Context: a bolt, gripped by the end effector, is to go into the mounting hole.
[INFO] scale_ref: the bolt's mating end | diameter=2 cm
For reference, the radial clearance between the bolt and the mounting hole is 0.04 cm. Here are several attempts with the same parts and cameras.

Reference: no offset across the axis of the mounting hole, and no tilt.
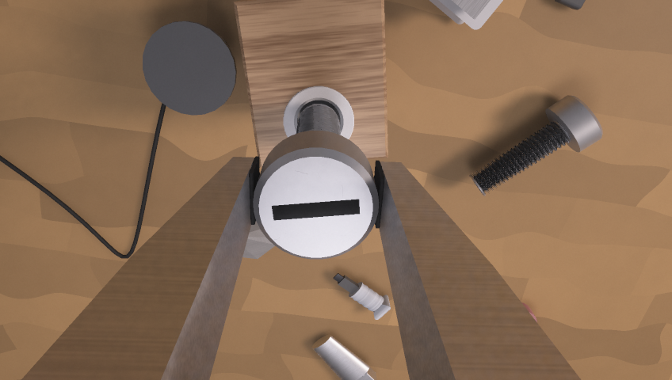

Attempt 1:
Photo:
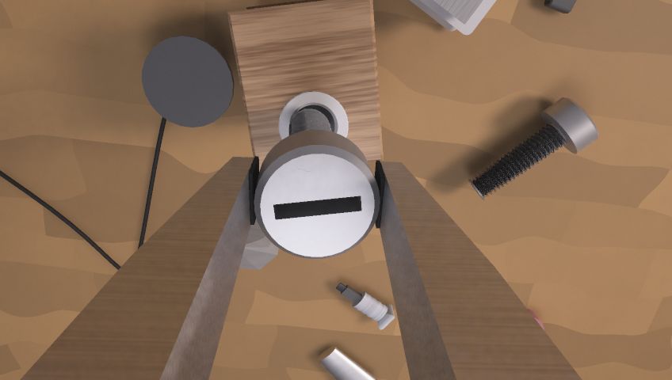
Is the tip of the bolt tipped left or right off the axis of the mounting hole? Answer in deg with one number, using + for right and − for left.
-3

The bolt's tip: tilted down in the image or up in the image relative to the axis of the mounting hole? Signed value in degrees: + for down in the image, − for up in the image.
0
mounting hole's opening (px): x=313, y=126
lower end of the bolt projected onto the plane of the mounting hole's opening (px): x=309, y=125

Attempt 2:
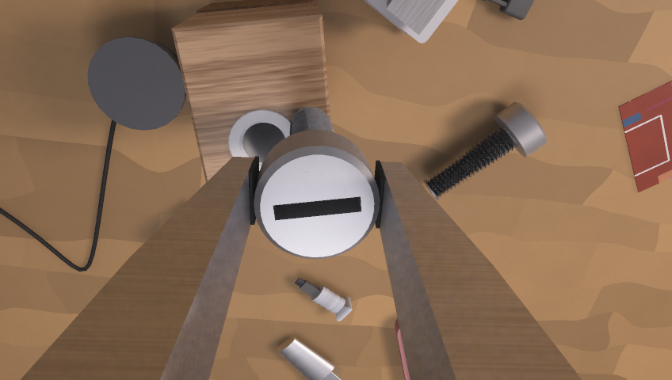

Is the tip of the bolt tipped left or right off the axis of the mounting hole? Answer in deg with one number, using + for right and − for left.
1

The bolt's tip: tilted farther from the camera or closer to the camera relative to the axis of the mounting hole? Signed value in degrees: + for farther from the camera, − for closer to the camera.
3
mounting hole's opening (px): x=264, y=144
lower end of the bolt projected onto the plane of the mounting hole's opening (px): x=310, y=126
